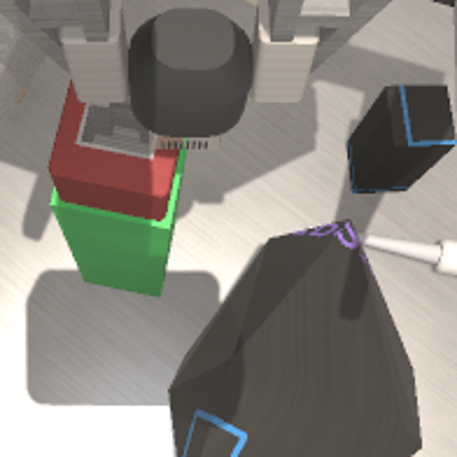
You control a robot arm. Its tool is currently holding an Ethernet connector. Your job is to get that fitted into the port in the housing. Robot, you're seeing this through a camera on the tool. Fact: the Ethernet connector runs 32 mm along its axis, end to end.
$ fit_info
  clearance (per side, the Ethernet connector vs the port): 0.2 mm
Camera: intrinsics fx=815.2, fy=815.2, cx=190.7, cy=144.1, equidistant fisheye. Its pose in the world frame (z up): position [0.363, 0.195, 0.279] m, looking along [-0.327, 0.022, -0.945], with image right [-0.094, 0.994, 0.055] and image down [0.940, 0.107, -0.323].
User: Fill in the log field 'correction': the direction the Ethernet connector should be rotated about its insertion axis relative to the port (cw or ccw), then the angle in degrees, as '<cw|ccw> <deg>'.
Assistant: cw 11

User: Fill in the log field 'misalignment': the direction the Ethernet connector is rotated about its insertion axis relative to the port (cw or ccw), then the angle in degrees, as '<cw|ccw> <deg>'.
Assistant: ccw 11

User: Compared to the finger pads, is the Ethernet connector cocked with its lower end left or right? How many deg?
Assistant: 3 deg left

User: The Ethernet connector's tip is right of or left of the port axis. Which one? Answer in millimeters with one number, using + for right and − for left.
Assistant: 10.9

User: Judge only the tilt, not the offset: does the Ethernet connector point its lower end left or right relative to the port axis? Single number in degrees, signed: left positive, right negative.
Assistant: -1

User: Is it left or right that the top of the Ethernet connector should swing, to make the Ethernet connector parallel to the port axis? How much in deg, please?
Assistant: 1 deg right

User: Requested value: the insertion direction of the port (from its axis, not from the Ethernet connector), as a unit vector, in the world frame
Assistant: [0.00, 0.00, -1.00]

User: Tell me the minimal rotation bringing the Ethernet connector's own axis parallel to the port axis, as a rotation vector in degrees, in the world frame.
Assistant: [-1, 3, 0]

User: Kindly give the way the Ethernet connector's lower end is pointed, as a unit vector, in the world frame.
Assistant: [0.05, 0.02, -1.00]

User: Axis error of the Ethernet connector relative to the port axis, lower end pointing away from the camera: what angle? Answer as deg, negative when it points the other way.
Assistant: -3

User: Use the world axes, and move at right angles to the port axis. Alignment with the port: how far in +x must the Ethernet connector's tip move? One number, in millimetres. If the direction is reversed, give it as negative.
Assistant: 0.1

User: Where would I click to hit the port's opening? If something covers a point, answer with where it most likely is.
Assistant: x=119, y=129

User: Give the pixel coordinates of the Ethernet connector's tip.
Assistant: x=184, y=131

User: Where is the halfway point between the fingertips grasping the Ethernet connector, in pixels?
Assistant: x=189, y=80

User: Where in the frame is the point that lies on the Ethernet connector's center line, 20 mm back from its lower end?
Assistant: x=189, y=78

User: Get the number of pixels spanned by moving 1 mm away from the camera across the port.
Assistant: 5.5

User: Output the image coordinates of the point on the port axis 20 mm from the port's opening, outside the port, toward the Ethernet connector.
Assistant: x=115, y=83

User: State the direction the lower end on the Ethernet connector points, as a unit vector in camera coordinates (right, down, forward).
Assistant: [-0.04, 0.37, 0.93]

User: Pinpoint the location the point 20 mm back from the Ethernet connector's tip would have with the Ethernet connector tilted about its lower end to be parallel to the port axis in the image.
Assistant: x=190, y=85

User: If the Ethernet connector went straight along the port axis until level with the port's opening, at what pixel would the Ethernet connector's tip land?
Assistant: x=183, y=135

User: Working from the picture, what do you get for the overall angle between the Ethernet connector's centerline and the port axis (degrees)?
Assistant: 3
